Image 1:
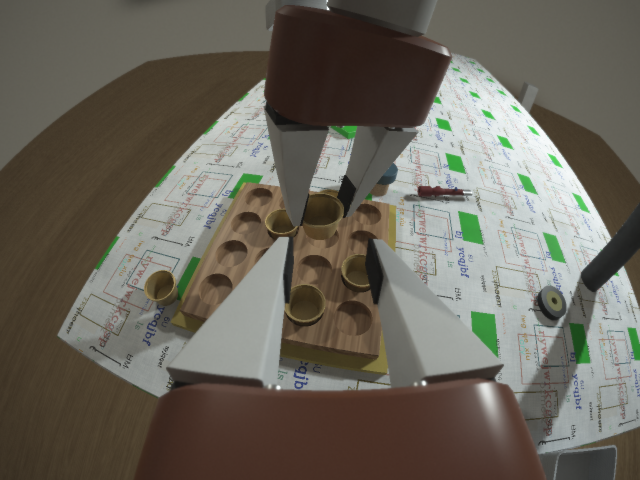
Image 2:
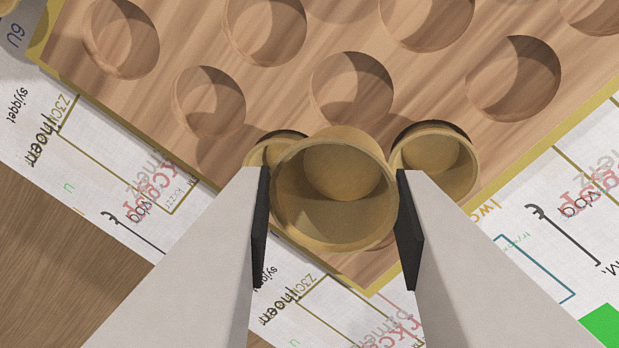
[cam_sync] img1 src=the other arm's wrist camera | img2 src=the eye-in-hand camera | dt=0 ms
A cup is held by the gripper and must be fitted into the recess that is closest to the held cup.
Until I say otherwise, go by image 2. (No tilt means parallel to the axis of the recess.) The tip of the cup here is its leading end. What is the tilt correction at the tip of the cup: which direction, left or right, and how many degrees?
Left, 2.5°

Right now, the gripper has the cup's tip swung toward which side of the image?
Right

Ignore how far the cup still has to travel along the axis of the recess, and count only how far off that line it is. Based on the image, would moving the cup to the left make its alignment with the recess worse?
No

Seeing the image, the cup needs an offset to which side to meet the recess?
The left

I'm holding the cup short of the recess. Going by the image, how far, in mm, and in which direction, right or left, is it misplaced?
3.4 mm, right

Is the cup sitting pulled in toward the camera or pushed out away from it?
Pushed out away from the camera, 0.8 mm.

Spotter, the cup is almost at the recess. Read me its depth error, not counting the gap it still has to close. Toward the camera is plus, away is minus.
-0.8 mm

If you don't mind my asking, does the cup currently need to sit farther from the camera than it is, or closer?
closer
